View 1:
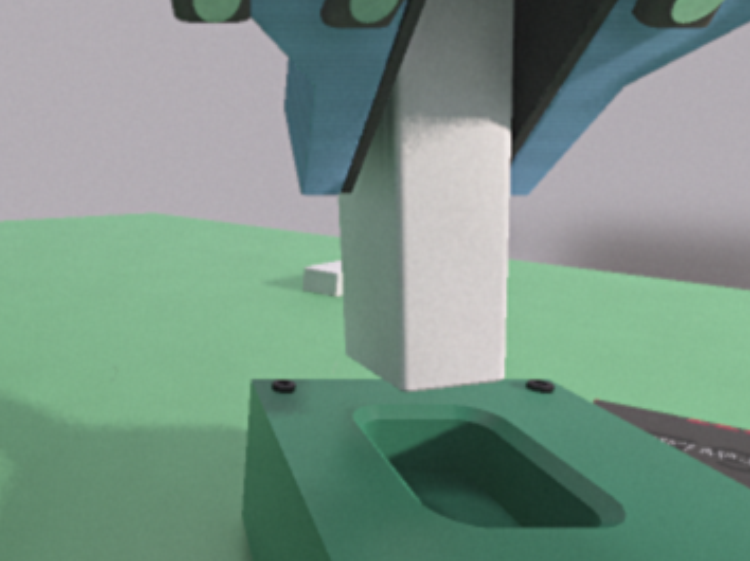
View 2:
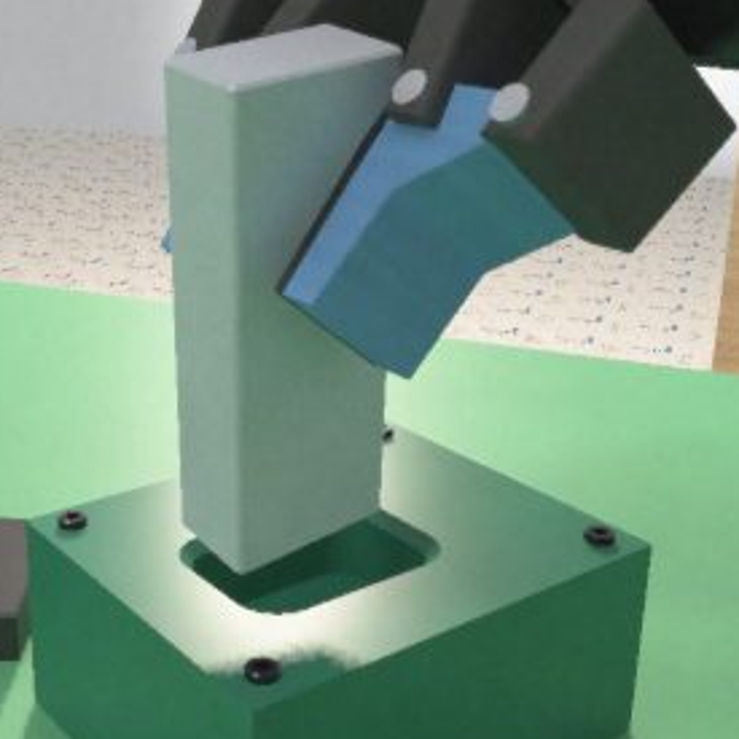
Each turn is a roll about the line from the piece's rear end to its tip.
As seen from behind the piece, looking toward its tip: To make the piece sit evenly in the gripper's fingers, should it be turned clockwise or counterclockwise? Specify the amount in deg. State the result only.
0°
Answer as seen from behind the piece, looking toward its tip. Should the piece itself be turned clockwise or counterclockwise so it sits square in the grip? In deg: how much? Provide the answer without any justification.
0°
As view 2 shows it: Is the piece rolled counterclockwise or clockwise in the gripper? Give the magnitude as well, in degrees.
0°
